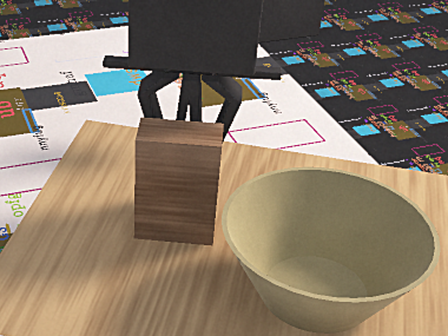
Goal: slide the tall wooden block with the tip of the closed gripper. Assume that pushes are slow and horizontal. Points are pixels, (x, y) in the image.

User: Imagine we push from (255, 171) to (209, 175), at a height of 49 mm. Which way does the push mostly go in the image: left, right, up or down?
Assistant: left

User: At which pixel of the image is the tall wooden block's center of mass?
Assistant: (177, 182)

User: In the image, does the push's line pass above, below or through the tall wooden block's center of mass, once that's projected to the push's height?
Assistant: Through it

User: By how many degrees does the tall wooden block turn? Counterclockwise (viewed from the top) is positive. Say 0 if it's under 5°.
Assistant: 0
